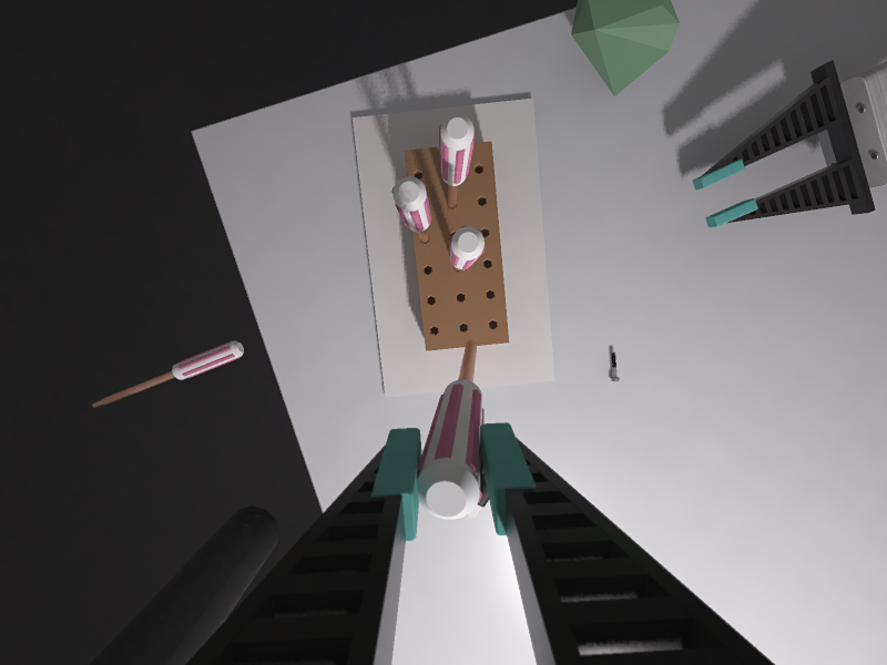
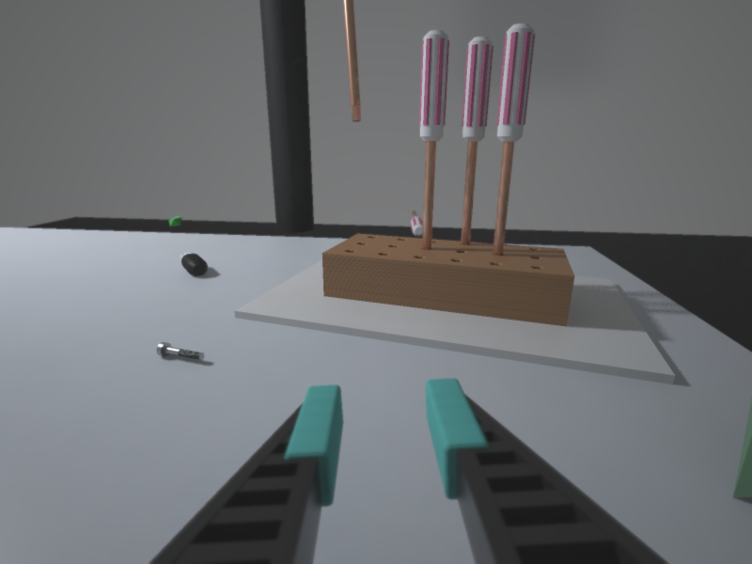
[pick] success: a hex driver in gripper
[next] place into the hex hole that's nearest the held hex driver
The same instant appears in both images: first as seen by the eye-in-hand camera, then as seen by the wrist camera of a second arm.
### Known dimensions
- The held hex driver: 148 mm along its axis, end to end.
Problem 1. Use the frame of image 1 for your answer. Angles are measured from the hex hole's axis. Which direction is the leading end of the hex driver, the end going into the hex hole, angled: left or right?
right
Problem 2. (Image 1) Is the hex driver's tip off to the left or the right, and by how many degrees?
The right, 6°
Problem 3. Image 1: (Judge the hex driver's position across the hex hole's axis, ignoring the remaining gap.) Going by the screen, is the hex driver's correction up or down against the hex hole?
The correction is up on the screen.
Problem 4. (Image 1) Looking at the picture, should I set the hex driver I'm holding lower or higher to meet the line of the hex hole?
higher
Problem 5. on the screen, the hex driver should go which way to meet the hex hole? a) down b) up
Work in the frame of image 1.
b
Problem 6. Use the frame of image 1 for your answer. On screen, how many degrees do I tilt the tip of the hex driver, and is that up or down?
7°, down
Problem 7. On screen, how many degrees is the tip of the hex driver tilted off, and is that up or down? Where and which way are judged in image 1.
7°, up
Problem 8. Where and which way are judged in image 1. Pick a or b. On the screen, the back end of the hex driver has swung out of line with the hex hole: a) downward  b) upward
a
